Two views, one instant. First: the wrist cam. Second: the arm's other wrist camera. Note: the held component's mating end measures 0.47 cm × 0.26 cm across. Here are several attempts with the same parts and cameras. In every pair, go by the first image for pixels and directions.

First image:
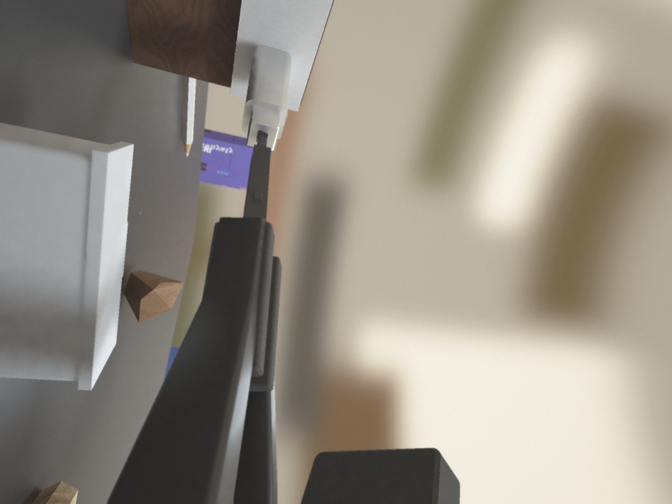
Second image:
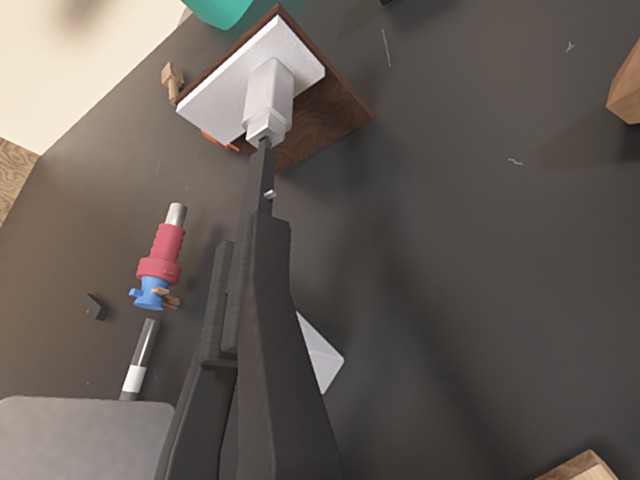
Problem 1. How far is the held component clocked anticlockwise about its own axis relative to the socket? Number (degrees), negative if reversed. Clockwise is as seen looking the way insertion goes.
0

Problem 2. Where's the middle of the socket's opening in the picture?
x=262, y=137

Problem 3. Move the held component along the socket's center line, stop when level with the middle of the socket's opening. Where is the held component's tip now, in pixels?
x=262, y=137

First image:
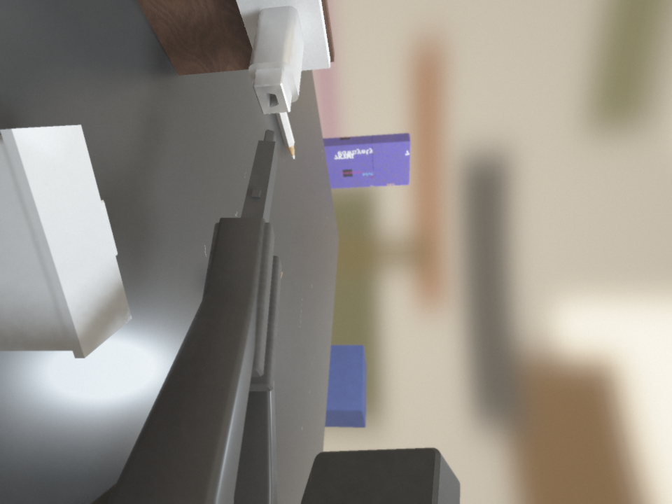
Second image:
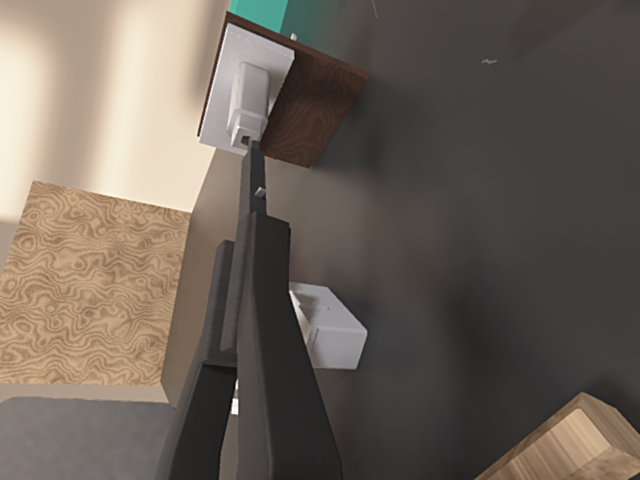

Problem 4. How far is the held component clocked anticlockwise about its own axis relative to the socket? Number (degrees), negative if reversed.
-9

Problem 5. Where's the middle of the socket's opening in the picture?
x=271, y=100

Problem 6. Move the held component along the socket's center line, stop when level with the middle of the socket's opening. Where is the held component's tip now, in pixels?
x=273, y=117
